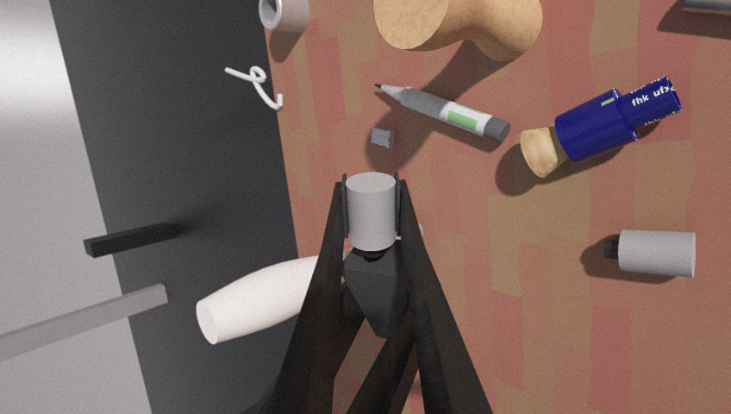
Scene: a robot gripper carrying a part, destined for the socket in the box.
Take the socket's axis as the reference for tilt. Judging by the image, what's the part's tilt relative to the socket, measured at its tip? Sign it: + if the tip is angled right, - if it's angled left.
-20°
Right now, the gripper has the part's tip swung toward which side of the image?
Left
